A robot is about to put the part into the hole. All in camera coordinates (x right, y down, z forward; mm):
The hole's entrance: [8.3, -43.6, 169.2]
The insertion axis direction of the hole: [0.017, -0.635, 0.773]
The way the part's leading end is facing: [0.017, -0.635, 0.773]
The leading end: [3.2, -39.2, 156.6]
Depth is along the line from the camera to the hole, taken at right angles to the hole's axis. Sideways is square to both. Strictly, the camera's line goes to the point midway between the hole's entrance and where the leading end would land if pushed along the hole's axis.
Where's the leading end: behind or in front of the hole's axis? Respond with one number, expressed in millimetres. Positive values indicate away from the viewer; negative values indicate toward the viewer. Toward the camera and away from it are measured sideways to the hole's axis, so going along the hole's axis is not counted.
-4.9
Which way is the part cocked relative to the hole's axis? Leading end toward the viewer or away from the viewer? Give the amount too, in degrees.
0°
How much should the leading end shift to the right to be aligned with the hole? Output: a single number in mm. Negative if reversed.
4.6
